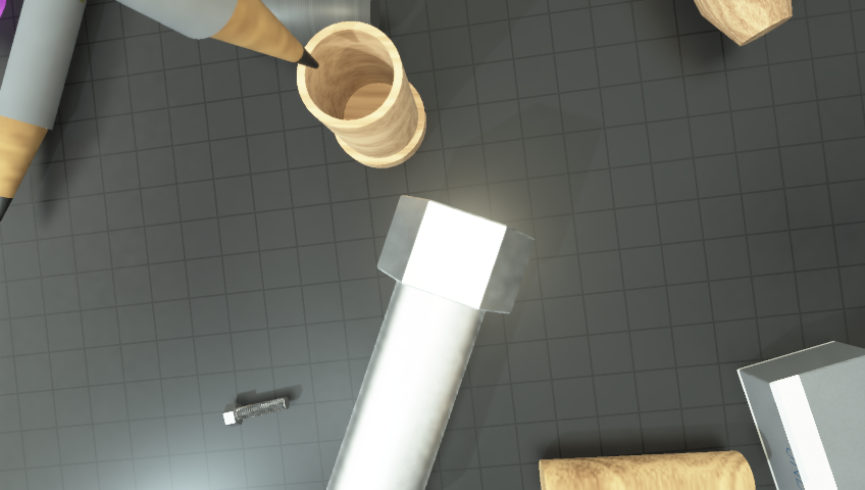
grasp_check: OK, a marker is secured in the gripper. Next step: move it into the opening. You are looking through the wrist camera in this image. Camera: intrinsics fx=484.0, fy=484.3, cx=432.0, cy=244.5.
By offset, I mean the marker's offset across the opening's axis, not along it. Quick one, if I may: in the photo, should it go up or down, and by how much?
Down, 1.6 mm

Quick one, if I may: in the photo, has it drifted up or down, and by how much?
Up, 1.6 mm

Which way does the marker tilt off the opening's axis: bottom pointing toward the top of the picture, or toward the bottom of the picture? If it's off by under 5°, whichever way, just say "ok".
ok

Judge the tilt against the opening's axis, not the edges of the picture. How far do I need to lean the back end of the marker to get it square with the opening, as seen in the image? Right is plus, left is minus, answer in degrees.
16°

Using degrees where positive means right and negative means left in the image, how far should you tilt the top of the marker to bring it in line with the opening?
16°

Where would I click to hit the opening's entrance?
x=349, y=74

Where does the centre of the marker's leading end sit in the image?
x=316, y=65

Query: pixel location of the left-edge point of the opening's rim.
x=304, y=76

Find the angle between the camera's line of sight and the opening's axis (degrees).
24

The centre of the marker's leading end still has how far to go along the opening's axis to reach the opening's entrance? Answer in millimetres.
1.9 mm

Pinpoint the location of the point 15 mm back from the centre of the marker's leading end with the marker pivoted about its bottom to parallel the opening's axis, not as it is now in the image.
x=292, y=36

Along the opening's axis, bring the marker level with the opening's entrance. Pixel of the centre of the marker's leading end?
x=318, y=68
